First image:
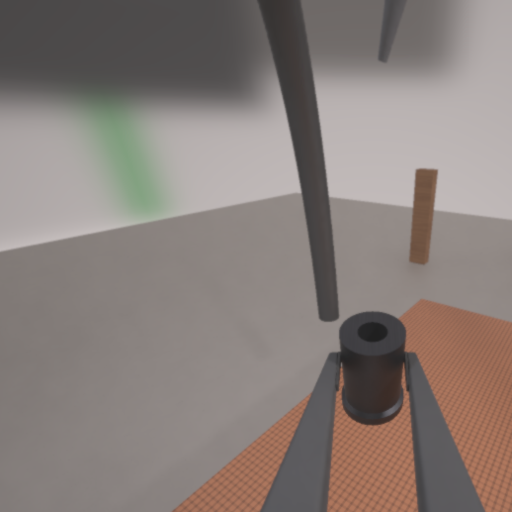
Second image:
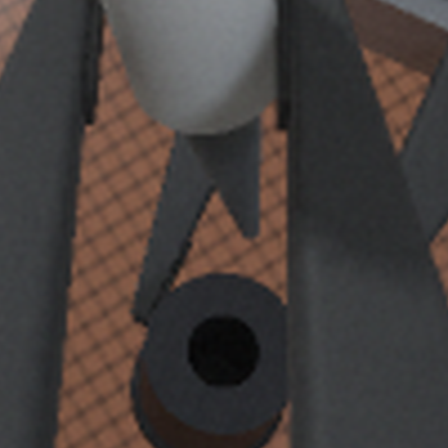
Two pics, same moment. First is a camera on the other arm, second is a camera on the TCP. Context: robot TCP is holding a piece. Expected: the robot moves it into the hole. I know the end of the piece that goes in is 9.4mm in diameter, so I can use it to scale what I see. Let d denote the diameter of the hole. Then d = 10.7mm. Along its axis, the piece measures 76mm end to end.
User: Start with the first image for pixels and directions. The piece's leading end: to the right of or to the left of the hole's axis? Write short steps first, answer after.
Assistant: Tip at (382, 61), hole at (372, 331)
Gap along the axis ≈ 68.9 mm
Pushed straight in, it lands at (378, 329)
Its miss has a component of 5.4 px right
Scale that way ≈ 2.86 px/mm
Offset = 5.4 / 2.86 = 1.9 mm
Answer: right

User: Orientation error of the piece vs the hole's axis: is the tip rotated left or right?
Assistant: left
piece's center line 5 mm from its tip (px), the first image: (389, 25)
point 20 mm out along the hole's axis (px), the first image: (372, 281)
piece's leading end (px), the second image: (250, 232)
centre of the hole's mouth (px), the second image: (223, 351)
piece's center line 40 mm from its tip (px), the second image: (194, 15)
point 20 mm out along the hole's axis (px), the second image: (234, 324)
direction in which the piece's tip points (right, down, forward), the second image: [0.15, 0.57, 0.81]
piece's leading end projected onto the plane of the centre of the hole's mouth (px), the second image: (209, 351)

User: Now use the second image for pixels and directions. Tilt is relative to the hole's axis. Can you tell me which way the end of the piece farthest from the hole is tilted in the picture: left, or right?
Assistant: Left

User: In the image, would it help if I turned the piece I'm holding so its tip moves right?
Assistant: No
